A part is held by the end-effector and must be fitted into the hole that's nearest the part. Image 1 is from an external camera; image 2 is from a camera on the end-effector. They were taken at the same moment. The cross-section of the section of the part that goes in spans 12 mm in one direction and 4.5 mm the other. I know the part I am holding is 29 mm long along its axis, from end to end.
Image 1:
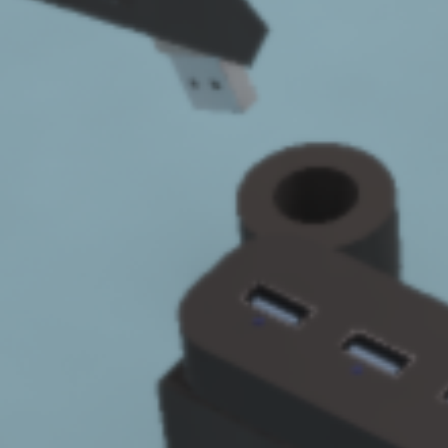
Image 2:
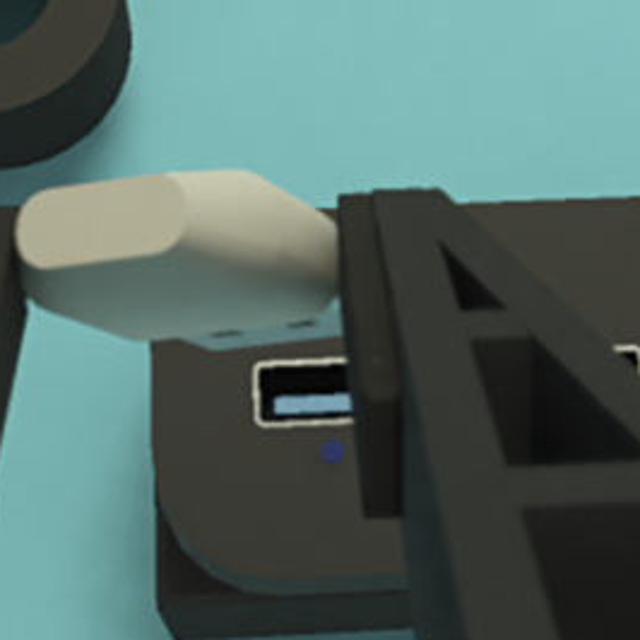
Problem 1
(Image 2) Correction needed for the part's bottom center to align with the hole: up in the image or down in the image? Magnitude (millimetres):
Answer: Up, 3 mm
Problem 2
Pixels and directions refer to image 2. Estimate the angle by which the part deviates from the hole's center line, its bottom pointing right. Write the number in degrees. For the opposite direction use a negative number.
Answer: 21
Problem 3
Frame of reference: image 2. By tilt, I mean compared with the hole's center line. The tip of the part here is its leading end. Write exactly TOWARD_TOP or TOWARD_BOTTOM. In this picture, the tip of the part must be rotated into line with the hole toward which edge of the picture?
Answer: TOWARD_BOTTOM
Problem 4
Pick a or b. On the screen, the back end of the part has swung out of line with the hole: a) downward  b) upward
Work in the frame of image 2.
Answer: a
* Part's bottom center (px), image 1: (226, 104)
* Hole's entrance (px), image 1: (278, 304)
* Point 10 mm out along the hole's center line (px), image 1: (273, 262)
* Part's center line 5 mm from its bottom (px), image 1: (214, 79)
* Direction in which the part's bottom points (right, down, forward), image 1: [0.35, 0.76, 0.54]
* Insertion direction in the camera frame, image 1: [0.04, 0.68, 0.73]
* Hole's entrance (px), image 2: (329, 391)
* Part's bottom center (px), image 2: (292, 308)
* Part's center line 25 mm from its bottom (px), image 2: (133, 235)
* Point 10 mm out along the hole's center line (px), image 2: (332, 368)
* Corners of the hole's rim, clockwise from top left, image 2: (257, 366), (398, 359), (401, 416), (259, 423)
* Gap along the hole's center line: 46 mm
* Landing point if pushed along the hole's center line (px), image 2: (288, 428)
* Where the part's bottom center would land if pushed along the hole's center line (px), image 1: (250, 306)
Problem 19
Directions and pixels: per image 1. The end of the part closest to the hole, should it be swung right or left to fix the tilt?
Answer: It should be swung left.
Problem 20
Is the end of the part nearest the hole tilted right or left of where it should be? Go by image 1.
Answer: right
